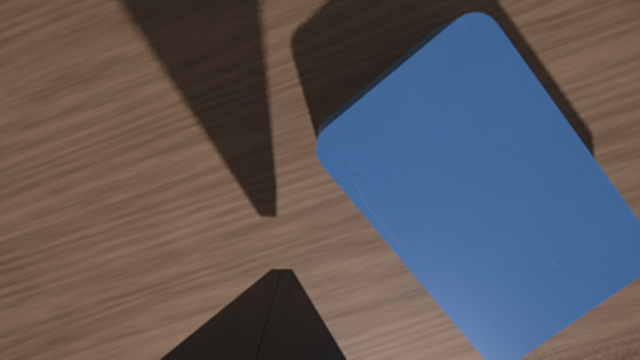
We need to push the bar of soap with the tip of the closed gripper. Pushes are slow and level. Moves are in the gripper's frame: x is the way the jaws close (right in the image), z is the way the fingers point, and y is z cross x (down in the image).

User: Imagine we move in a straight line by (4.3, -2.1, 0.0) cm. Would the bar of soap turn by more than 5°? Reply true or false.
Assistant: false
